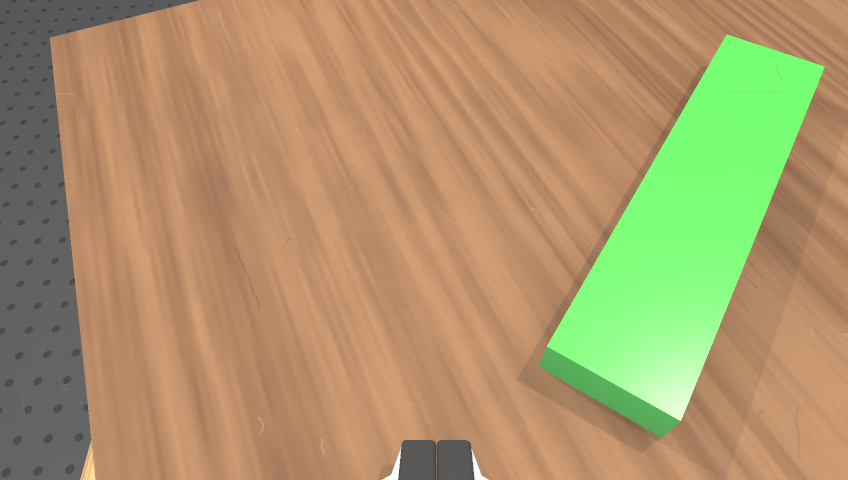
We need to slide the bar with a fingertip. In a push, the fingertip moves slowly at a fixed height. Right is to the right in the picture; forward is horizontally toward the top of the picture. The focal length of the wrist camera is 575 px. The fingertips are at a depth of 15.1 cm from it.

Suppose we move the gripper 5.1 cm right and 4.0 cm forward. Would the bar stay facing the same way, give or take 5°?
Yes

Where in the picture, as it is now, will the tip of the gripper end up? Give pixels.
(603, 323)
